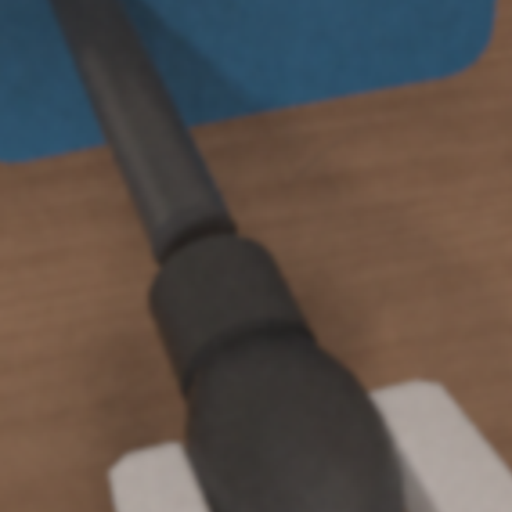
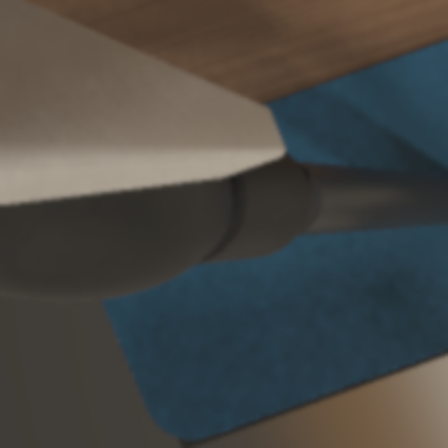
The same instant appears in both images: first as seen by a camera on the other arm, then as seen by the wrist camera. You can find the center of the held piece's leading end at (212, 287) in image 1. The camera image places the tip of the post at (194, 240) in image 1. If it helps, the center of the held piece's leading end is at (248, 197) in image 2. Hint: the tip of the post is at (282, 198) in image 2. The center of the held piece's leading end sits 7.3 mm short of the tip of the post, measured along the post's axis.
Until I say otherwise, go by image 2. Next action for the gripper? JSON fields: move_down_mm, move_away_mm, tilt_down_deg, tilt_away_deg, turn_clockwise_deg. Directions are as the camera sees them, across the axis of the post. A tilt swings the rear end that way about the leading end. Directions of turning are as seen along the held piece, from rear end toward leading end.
{"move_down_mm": 0.1, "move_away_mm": 0.3, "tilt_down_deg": 0, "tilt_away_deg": 0, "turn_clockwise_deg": 0}
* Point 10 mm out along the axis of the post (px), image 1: (224, 304)
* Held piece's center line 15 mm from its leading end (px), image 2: (153, 197)
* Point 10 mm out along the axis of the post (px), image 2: (231, 198)
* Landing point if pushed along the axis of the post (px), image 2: (285, 198)
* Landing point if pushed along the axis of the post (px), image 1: (191, 240)
